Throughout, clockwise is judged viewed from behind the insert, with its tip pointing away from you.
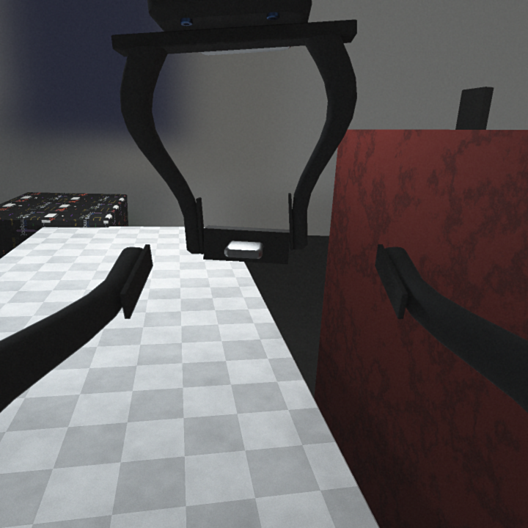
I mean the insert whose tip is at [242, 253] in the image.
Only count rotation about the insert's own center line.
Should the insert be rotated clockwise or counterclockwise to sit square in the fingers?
Clockwise
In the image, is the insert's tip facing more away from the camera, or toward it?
Toward
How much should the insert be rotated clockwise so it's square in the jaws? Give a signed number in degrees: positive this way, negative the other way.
6
